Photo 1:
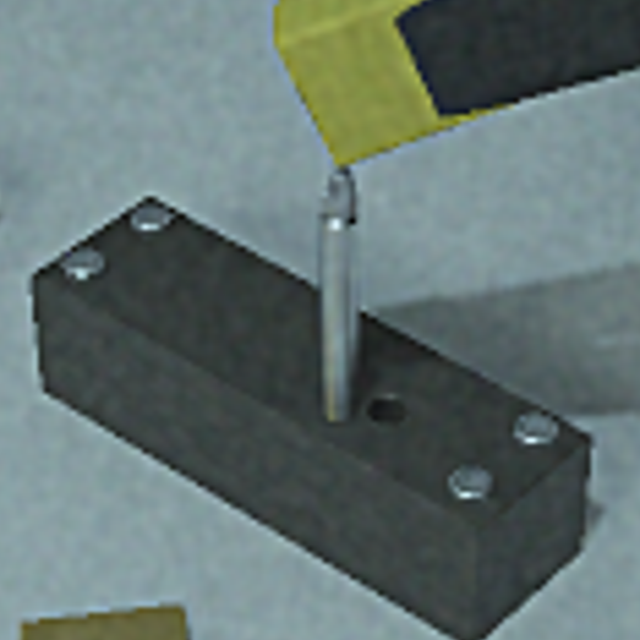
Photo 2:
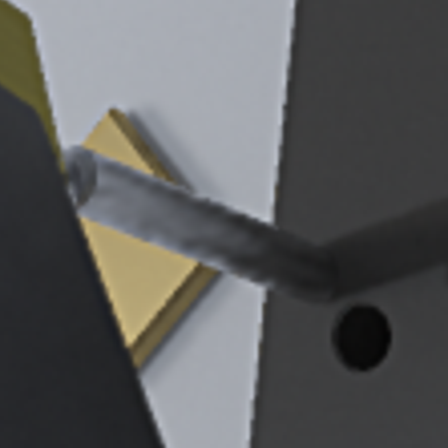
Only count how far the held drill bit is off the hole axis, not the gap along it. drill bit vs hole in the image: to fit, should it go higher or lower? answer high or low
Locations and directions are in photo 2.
low

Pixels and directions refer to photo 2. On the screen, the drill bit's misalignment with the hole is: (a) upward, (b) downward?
(a) upward

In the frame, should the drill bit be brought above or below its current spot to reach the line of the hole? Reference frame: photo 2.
Below

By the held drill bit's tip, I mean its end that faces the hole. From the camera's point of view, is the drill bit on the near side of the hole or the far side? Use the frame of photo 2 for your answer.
The far side.

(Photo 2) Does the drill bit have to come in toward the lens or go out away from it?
in
